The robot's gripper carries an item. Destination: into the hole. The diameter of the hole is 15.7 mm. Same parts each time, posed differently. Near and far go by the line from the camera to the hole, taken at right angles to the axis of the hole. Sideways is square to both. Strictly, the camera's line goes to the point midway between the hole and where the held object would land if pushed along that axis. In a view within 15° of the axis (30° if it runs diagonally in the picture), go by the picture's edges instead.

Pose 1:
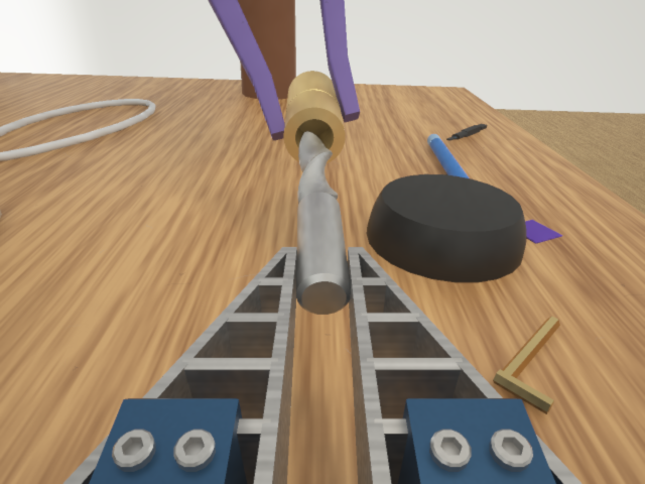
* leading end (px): (314, 144)

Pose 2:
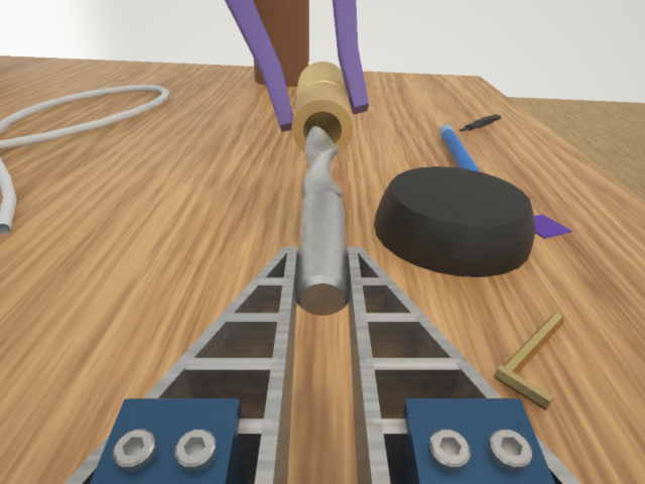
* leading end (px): (322, 139)

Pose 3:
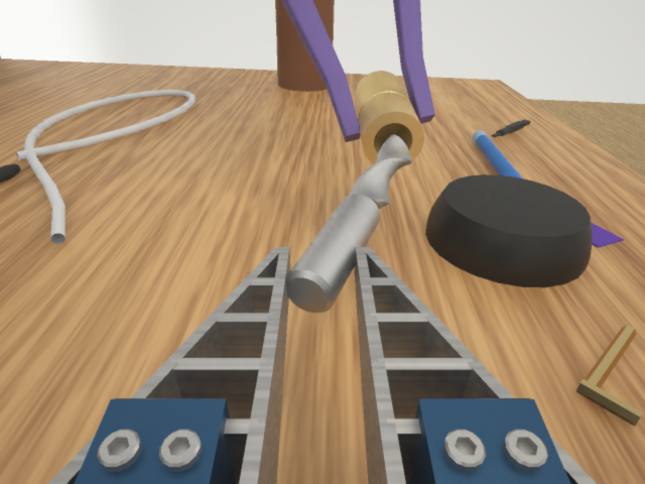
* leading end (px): (400, 149)

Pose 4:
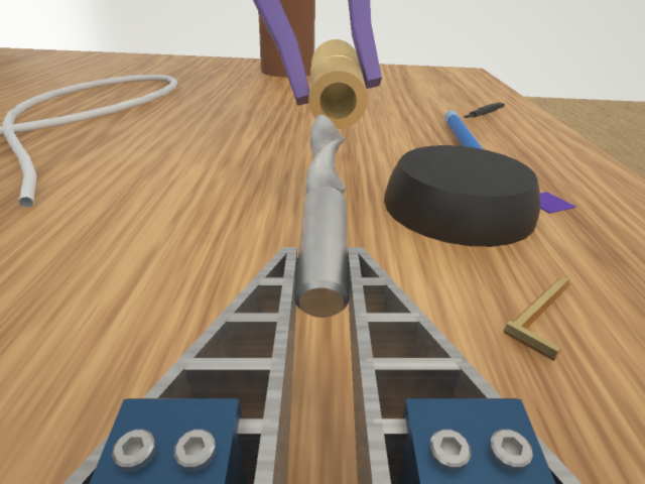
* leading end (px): (327, 127)

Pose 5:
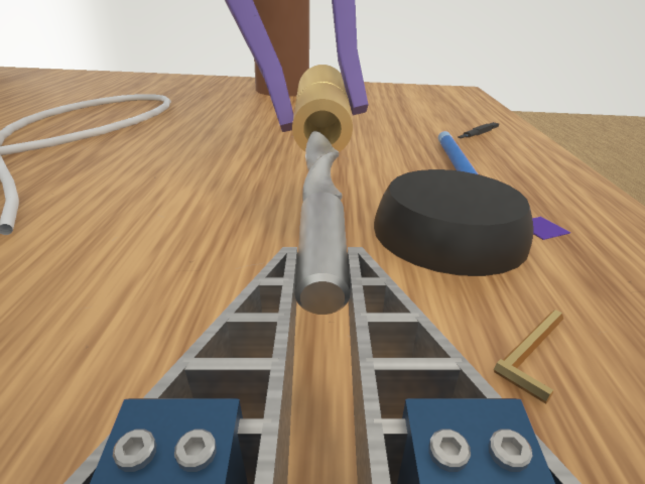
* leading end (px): (322, 144)

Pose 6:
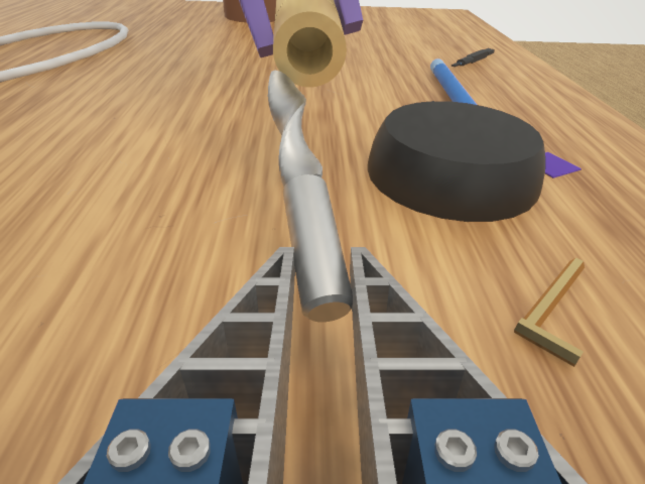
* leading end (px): (283, 83)

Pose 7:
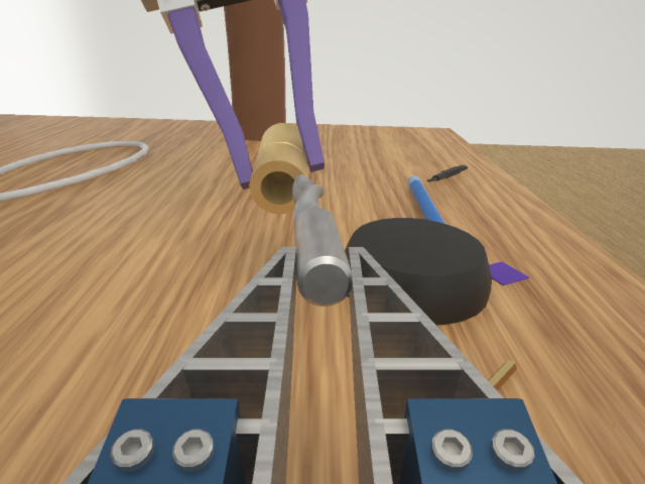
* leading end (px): (307, 186)

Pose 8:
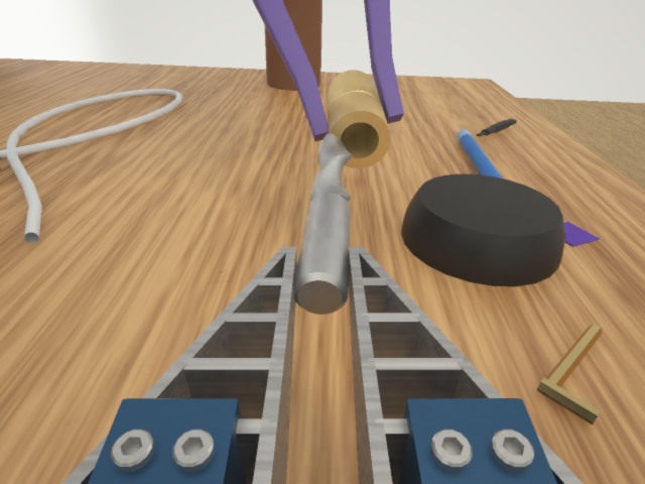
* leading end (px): (336, 146)
